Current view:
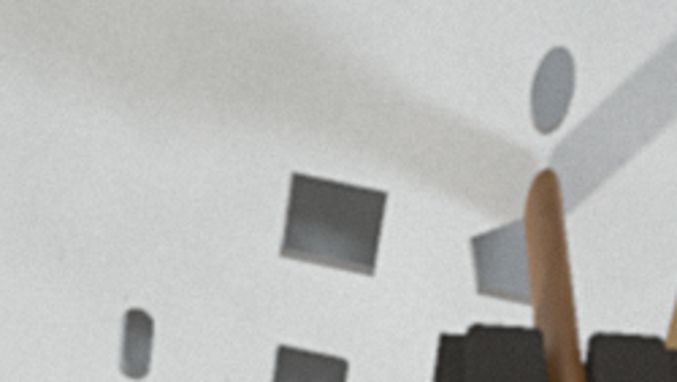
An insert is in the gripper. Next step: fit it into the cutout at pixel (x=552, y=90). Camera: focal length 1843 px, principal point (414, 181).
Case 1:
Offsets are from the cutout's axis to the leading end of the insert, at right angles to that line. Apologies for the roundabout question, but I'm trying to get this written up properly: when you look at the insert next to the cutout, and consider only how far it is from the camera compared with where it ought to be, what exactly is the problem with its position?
It's too far from the camera

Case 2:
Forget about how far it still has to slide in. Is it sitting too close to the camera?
No

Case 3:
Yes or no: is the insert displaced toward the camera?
No

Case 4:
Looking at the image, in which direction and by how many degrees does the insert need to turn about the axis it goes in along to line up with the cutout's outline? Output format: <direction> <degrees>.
clockwise 4.6

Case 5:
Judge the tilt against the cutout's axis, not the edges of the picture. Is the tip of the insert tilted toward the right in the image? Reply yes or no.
no

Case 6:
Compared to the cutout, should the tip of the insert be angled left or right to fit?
Right.

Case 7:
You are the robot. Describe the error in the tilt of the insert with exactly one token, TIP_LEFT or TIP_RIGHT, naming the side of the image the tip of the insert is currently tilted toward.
TIP_LEFT
